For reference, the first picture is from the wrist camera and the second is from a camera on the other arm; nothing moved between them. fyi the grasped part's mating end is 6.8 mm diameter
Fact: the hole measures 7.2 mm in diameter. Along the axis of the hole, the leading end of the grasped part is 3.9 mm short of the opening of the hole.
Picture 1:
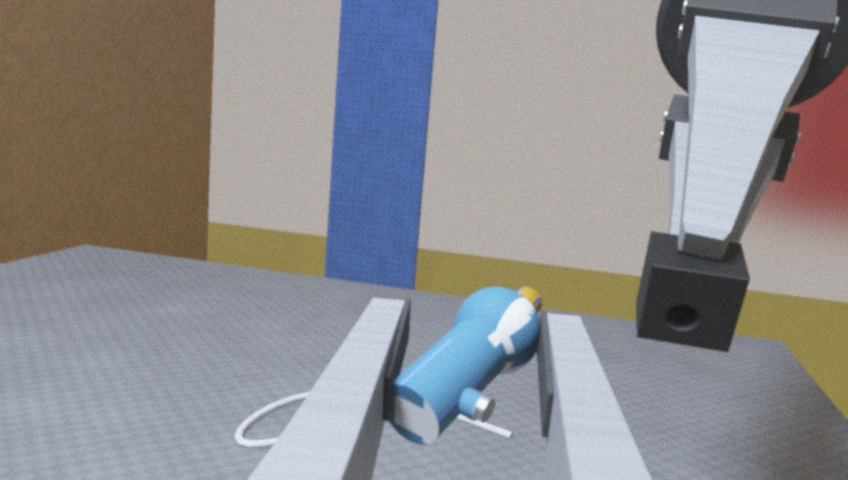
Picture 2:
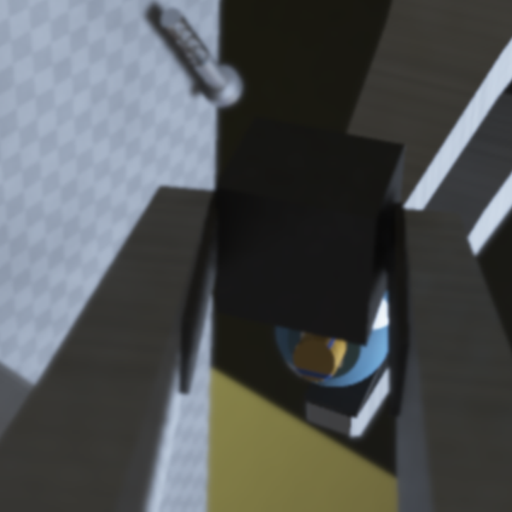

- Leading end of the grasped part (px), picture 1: (529, 299)
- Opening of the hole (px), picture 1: (682, 317)
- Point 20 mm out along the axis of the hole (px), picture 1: (687, 373)
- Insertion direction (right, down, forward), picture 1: [0.23, -0.47, 0.85]
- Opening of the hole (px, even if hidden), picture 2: (308, 197)
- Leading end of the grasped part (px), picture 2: (314, 360)
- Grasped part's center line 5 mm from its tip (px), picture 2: (321, 348)
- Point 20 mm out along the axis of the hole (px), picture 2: (346, 117)
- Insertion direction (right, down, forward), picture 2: [-0.32, 0.53, -0.79]
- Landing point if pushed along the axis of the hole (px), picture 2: (307, 379)
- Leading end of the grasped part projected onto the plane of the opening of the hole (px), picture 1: (531, 290)
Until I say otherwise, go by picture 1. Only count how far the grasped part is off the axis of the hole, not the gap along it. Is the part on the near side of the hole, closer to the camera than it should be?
Yes
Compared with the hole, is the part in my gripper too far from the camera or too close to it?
It's too close to the camera.
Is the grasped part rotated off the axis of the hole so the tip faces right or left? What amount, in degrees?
Right, 21.7°
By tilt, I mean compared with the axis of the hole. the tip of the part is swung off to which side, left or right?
right
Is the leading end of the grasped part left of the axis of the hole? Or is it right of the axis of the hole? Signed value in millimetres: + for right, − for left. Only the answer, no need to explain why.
-34
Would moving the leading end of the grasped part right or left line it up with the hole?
Right
